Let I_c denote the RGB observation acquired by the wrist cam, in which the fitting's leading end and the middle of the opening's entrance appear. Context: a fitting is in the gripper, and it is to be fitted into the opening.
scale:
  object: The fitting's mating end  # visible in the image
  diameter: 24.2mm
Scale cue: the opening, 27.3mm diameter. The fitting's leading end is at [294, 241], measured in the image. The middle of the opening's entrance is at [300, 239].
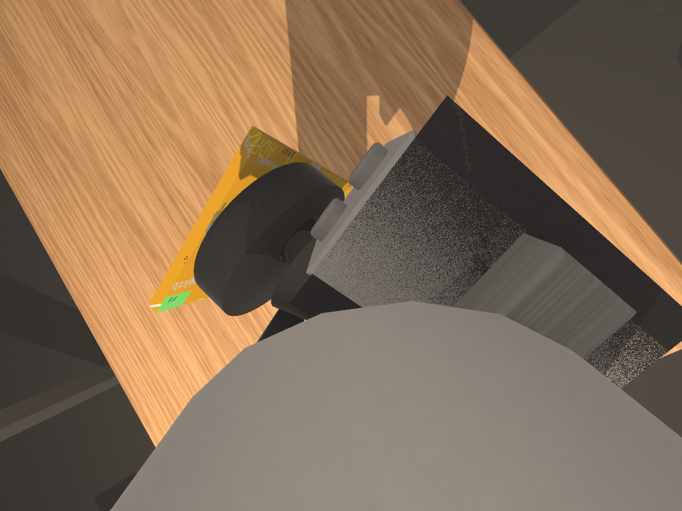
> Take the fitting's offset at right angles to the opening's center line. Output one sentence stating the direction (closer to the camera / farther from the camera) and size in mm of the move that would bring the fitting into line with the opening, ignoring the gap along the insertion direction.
Move it 6 mm farther from the camera.
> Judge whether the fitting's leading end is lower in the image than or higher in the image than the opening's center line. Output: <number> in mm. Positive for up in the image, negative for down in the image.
-3
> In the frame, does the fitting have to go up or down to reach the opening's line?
It has to go up in the frame.
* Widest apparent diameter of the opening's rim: 54 px
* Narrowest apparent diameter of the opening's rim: 17 px
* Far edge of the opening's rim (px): [306, 244]
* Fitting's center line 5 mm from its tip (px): [301, 248]
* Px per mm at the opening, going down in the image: 2.0
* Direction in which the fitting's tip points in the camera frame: [-0.75, -0.64, 0.19]
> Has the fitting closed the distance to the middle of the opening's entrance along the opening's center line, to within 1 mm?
Yes
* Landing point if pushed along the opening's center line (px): [293, 241]
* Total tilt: 0 degrees
